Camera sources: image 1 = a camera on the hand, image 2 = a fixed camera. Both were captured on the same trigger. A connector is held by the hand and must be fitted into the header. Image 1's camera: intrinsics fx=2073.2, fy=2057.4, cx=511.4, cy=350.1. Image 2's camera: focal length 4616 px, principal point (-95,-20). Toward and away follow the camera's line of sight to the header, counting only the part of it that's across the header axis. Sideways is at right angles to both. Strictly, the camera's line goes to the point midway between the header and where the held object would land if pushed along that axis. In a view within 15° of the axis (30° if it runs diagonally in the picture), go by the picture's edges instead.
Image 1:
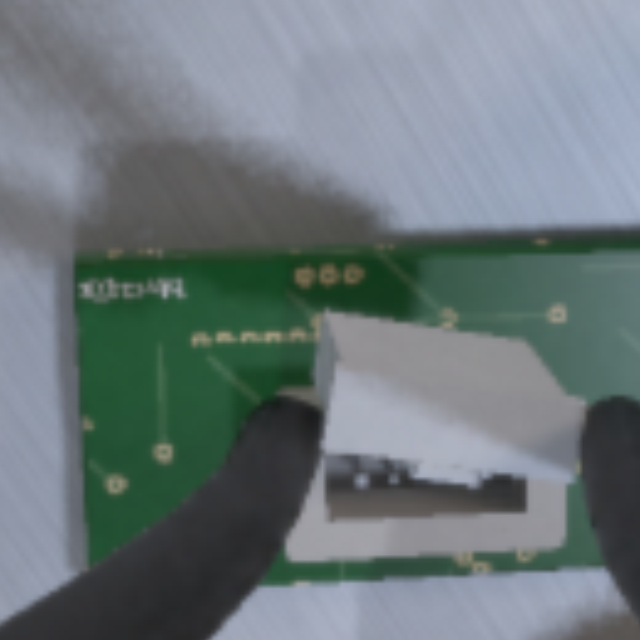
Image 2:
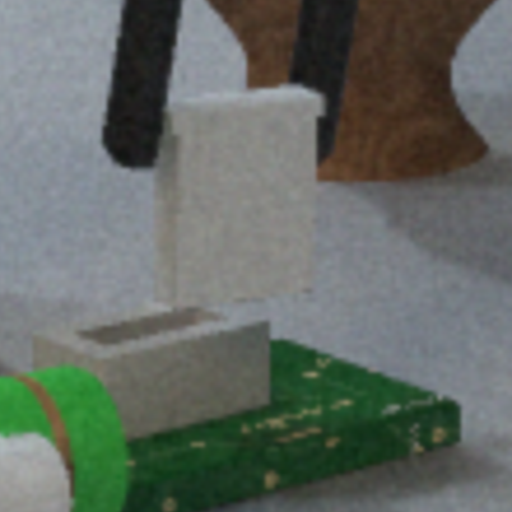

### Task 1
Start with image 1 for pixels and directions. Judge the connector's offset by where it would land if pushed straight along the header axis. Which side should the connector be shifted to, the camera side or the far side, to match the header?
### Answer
The far side, 11.3 mm.
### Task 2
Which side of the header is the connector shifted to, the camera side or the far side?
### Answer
The camera side, 11.3 mm.
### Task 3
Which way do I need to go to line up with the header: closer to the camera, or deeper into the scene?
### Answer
Deeper into the scene.
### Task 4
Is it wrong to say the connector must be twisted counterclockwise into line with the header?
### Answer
No
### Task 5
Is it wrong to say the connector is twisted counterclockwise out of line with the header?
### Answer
Yes
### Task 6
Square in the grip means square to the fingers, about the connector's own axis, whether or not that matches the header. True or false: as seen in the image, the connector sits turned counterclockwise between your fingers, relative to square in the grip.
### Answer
False
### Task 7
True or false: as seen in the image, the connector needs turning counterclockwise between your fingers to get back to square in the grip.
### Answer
True
